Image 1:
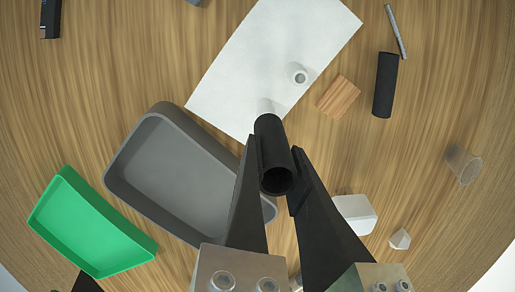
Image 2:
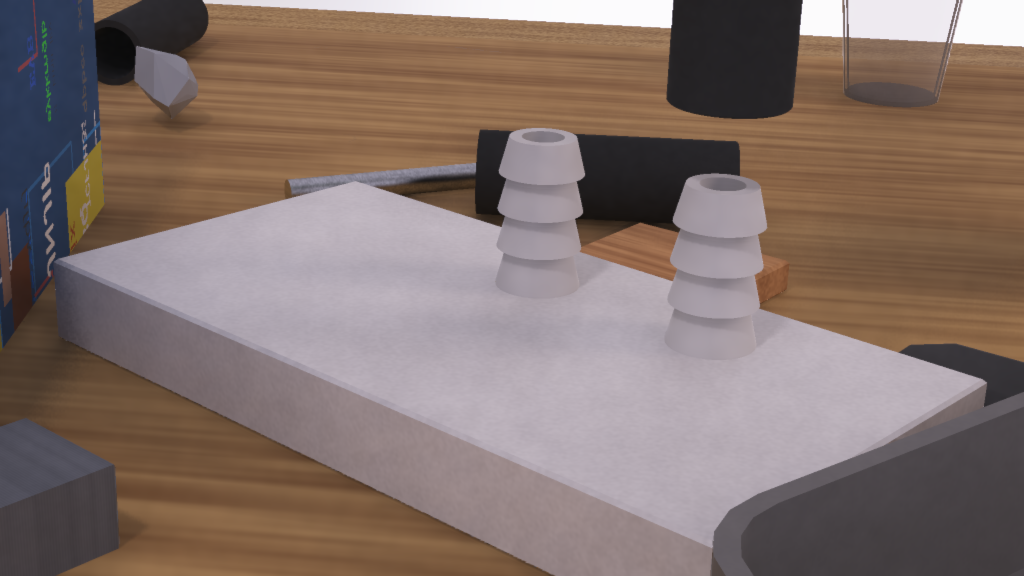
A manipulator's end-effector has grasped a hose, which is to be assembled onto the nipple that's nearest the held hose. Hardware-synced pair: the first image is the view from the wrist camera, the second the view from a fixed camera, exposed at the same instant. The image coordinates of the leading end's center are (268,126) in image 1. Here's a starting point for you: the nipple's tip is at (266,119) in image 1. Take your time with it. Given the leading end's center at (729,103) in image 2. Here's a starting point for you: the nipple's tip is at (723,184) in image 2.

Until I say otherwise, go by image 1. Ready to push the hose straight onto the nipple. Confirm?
Yes. It's lined up and straight, so push it straight on.
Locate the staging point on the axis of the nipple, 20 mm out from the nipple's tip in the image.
(269,133)
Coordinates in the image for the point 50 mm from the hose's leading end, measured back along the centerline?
(277,180)
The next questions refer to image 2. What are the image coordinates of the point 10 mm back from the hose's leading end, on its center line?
(735,28)
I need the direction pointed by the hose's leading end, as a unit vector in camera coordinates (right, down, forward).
[-0.03, 0.94, 0.35]
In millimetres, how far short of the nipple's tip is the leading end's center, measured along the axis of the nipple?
11 mm
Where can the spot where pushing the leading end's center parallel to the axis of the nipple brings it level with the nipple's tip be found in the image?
(722,184)
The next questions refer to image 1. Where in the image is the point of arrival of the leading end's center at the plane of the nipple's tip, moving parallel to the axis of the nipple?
(266,118)
